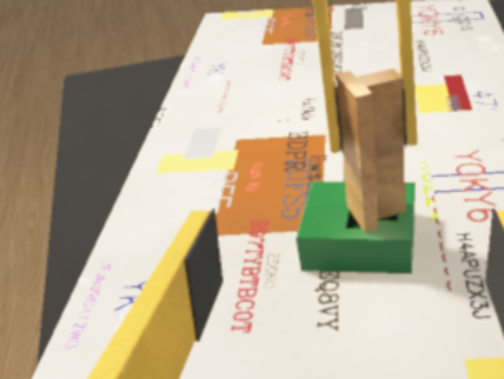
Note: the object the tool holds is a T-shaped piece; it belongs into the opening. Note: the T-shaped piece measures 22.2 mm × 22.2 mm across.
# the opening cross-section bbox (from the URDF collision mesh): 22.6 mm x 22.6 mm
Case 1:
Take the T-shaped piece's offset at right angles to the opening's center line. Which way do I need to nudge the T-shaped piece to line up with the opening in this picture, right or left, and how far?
Left, 2 mm
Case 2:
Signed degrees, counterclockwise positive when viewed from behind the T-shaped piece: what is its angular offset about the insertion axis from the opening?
+28
